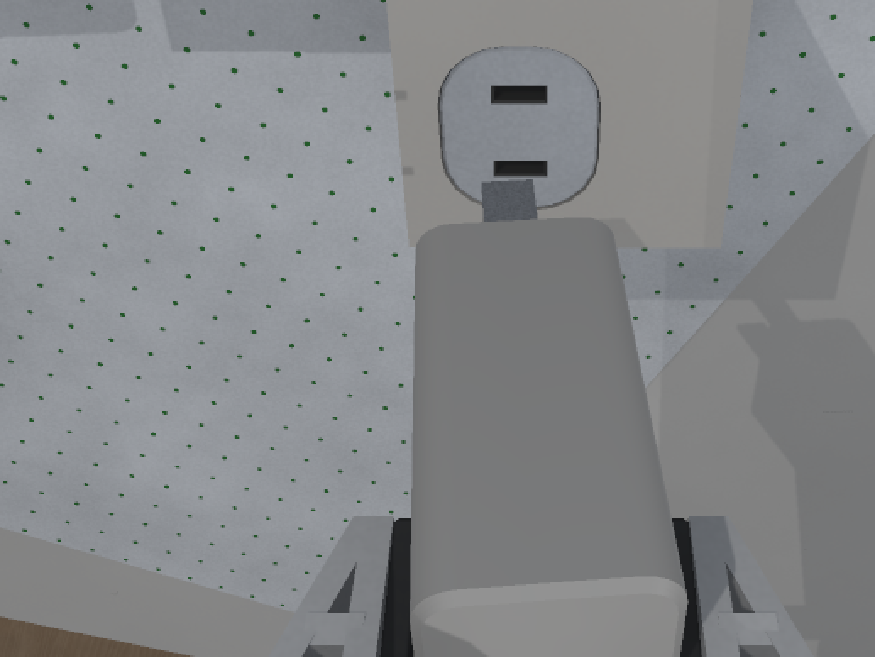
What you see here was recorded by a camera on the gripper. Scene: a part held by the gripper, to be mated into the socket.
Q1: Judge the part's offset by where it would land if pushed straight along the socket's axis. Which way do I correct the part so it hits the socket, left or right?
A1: right
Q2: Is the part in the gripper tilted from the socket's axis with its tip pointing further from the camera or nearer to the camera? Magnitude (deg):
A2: 0 degrees
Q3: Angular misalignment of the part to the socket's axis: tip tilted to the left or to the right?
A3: left
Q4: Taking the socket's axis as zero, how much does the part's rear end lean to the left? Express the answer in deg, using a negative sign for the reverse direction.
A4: -5
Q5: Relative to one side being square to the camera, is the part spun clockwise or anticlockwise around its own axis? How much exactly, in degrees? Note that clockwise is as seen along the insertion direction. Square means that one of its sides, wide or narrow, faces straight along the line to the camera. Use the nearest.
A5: clockwise, 3 degrees
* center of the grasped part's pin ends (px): (508, 223)
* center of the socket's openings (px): (519, 132)
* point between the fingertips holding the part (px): (541, 529)
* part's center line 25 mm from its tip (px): (520, 370)
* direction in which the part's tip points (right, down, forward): [-0.08, -0.61, 0.79]
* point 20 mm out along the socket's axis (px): (517, 223)
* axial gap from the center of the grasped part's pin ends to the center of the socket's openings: 2.04 cm
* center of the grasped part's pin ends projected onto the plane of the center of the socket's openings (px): (511, 130)
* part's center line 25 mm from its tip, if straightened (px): (502, 370)
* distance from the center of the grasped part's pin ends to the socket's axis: 0.12 cm
